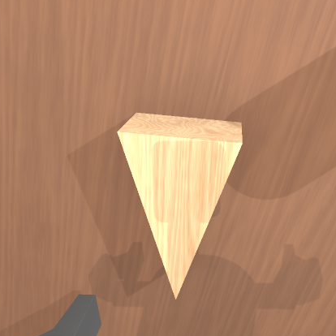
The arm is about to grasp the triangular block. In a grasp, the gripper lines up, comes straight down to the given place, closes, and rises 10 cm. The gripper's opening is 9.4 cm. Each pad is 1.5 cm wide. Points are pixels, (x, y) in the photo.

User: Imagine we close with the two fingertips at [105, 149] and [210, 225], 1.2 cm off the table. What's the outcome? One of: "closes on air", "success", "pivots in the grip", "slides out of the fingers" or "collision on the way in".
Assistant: success
